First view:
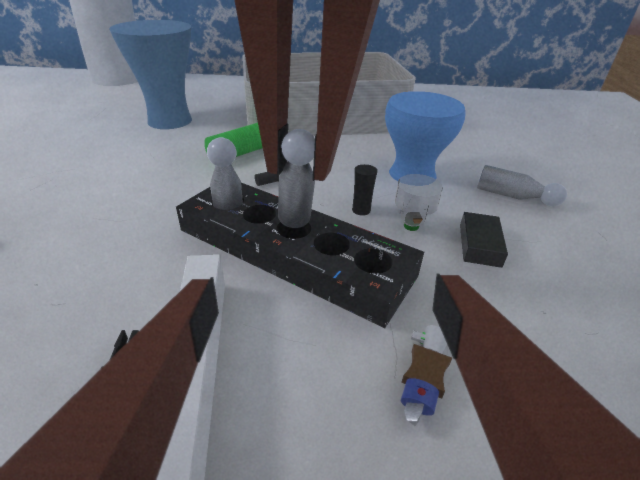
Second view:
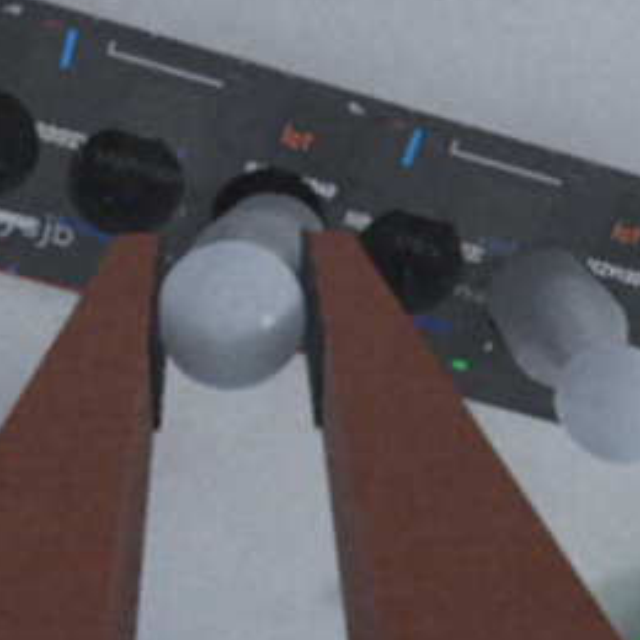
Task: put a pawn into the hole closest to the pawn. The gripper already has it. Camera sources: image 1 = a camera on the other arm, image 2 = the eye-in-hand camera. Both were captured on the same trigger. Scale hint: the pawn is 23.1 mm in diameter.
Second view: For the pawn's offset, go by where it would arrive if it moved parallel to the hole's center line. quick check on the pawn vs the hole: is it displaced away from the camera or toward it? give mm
away from the camera, 2.2 mm
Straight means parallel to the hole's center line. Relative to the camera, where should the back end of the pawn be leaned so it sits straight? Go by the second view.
Away from the camera
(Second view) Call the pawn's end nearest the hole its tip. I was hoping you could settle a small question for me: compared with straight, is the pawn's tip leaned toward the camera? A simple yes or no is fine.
No
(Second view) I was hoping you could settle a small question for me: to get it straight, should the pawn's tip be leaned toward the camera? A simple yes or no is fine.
Yes
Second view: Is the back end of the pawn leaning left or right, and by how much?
Left, 6.1°
